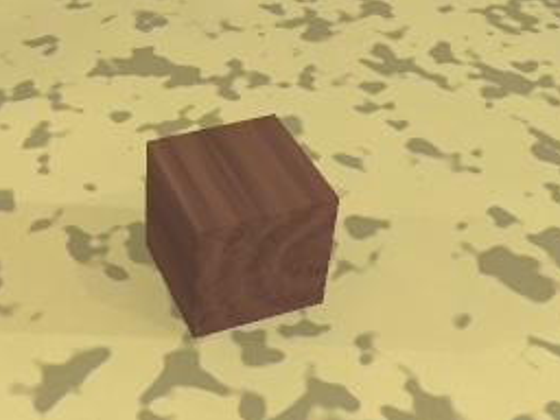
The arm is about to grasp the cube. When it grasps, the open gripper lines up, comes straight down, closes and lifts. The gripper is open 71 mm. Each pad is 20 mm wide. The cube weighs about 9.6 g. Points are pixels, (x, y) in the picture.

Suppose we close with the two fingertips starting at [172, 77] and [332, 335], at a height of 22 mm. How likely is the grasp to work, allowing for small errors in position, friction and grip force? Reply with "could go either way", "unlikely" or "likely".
likely
